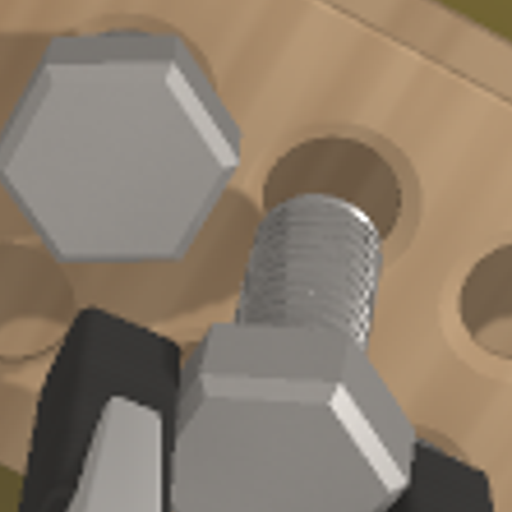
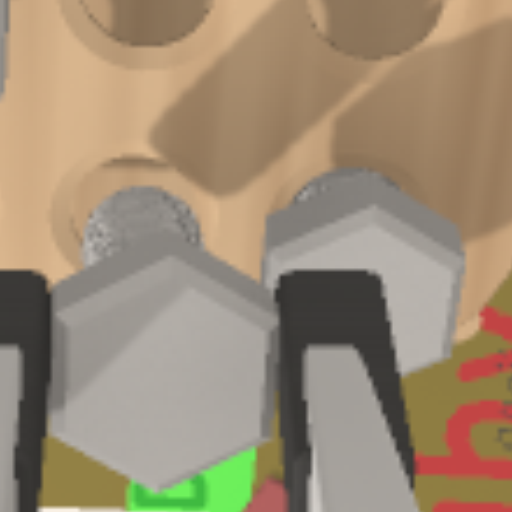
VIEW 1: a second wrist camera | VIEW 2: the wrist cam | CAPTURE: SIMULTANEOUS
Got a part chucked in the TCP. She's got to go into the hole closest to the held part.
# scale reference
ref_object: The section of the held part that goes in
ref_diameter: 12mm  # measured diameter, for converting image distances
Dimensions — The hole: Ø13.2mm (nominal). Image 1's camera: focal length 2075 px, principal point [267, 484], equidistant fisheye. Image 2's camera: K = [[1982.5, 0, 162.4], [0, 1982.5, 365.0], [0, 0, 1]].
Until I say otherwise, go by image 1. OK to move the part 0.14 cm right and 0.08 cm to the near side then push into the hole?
Not yet. Tilt the part's back end 8 degrees right and 6 degrees to the near side, pivoting on its tip. Then make that move, and push it straight in.
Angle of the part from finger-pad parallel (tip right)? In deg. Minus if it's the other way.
4
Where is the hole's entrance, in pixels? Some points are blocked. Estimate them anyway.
[331, 204]
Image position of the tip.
[319, 246]
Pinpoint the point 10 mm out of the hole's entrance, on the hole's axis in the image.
[334, 251]
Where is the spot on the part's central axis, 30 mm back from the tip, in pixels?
[277, 447]
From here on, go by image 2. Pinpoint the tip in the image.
[141, 240]
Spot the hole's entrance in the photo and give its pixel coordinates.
[133, 218]
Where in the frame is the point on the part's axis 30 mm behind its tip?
[161, 361]
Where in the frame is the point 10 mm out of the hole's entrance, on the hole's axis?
[132, 267]
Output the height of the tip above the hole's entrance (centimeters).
0.71 cm
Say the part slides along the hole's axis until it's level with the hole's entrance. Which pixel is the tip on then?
[142, 206]
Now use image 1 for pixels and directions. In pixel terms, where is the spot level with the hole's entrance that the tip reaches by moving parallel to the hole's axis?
[317, 213]
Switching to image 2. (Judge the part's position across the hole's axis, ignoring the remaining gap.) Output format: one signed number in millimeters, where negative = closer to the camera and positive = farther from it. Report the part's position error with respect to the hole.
-1.4
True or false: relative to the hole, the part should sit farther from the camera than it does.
True
